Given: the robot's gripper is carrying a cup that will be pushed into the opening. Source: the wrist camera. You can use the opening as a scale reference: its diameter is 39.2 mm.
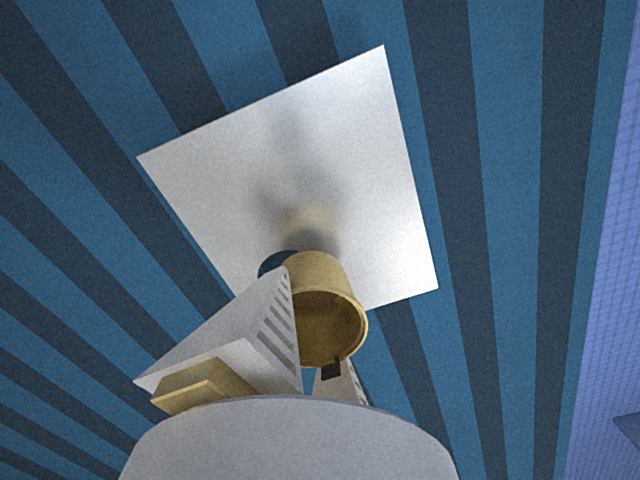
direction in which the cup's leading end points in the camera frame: [-0.06, -0.47, 0.88]
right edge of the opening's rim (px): [325, 279]
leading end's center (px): [311, 280]
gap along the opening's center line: 12.6 mm

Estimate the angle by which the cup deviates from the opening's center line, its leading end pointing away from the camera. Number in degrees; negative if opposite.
1.2

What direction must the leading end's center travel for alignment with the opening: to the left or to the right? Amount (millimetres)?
left, 10.5 mm

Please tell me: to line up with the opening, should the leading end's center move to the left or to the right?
left
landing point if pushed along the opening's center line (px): [310, 266]
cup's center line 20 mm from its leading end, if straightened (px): [312, 307]
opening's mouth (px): [291, 278]
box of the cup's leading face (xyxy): [275, 250, 345, 307]

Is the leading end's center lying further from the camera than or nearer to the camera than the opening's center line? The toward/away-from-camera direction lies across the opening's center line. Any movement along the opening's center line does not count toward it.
nearer
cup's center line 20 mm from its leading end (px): [312, 307]
